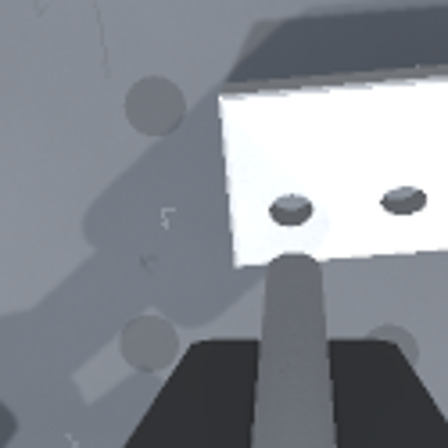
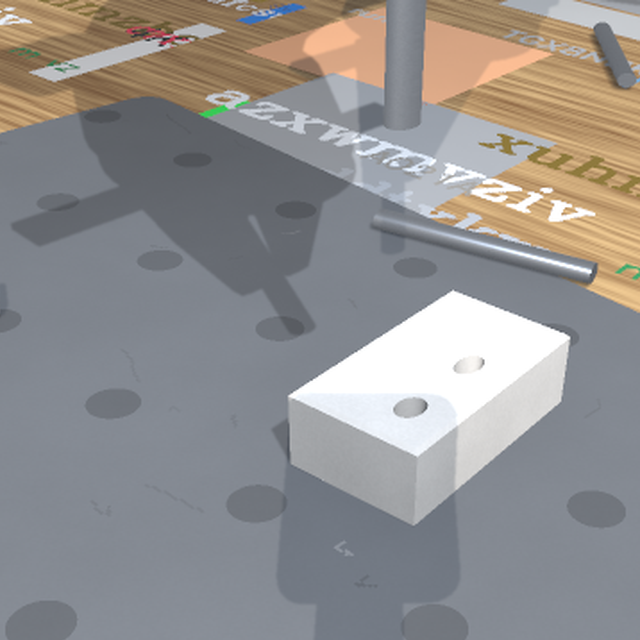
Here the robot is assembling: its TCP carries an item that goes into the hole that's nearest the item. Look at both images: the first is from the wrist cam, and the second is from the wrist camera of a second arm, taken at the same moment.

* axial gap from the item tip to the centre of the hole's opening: 58.1 mm
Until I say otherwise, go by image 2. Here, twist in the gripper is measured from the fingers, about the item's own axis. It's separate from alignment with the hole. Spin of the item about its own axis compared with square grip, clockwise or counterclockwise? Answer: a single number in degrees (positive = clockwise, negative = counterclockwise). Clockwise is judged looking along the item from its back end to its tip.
-1.1
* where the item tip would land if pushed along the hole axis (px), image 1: (293, 182)
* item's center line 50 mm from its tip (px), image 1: (293, 422)
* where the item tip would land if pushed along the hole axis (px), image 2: (392, 396)
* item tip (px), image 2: (402, 123)
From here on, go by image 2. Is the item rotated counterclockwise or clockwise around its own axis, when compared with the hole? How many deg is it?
clockwise, 3.8 degrees
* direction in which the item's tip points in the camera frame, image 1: [0.00, -0.14, 0.99]
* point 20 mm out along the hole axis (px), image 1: (291, 238)
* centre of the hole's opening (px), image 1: (291, 210)
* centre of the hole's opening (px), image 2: (410, 407)
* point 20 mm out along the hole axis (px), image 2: (414, 322)
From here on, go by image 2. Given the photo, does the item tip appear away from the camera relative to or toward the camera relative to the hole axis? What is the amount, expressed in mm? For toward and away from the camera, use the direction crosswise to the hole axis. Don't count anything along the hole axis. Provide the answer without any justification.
away, 3.9 mm
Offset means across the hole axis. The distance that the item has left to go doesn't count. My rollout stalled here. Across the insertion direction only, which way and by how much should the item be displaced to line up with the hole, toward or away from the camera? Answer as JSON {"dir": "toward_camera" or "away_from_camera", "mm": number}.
{"dir": "toward_camera", "mm": 3.9}
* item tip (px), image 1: (293, 271)
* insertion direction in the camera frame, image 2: [-0.05, 0.79, 0.61]
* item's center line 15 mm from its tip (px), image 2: (405, 36)
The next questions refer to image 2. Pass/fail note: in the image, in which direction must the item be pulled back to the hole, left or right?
Right
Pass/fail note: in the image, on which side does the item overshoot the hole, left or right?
Left
